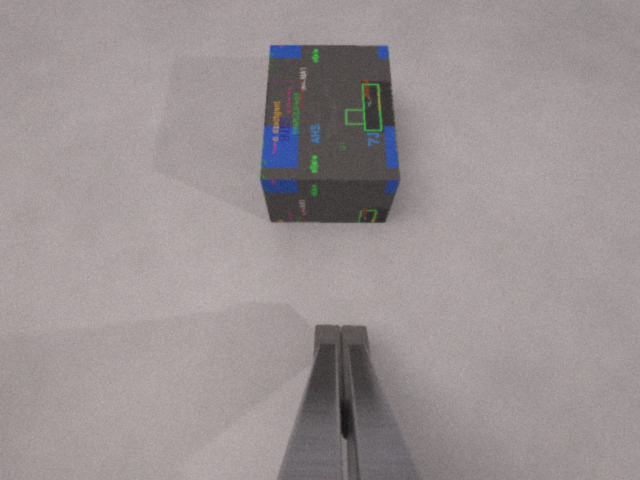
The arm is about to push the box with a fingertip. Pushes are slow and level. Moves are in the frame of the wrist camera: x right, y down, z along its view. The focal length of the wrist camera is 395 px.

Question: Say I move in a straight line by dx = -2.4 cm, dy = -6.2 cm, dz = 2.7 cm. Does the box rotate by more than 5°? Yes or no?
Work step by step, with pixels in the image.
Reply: The push goes from (339, 343) to (282, 183).
In the image, it goes mostly up.
The center of mass is at (328, 135). Projected to the push's height, it's at (328, 142).
The push's line passes left of the center of mass.
Pushing up, left of the center of mass, turns it clockwise.
Answer: Yes
